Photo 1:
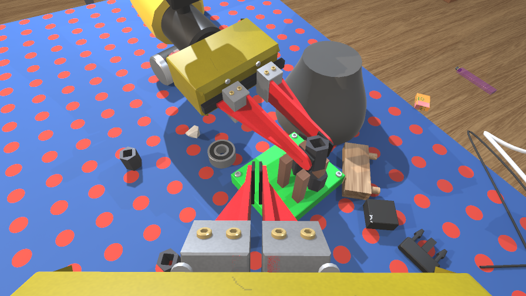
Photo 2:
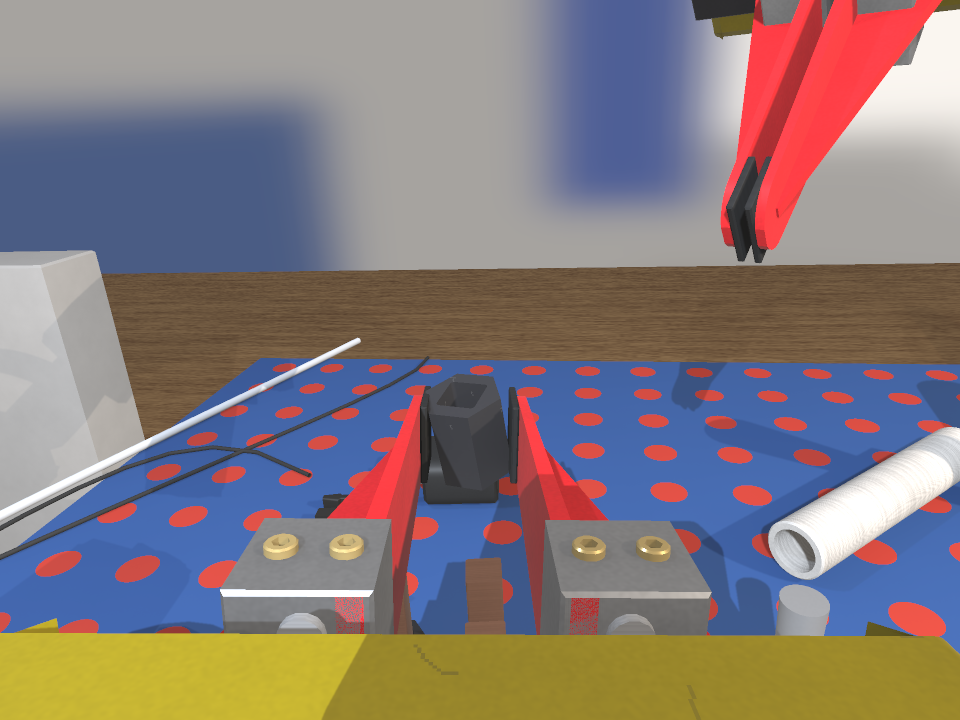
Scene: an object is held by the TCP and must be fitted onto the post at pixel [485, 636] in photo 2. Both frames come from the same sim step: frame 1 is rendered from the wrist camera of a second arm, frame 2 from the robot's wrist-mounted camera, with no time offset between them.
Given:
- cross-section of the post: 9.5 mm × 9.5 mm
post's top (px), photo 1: (286, 158)
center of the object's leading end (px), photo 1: (314, 163)
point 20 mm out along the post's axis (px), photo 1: (288, 145)
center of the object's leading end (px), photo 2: (476, 465)
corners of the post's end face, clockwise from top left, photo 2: (464, 622), (505, 620), (507, 651), (464, 653)
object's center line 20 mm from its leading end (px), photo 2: (463, 403)
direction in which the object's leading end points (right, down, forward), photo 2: [0.15, 0.85, 0.51]
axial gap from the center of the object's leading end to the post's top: 26.8 mm
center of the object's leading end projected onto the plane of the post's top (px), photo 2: (481, 551)
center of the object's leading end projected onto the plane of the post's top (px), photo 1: (309, 180)
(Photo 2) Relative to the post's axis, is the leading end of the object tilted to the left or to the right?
right
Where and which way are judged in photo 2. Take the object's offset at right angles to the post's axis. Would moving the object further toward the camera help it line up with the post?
Yes
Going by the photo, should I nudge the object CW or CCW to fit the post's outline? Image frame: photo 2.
Nudge it 23° CCW.
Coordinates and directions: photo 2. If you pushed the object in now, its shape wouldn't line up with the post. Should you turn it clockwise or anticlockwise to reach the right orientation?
Turn it anticlockwise.
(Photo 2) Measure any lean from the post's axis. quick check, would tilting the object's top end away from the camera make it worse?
no
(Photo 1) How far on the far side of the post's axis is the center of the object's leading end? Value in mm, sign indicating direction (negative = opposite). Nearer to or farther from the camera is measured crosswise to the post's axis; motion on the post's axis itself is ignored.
-17.8
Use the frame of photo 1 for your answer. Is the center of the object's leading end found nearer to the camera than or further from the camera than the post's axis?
nearer
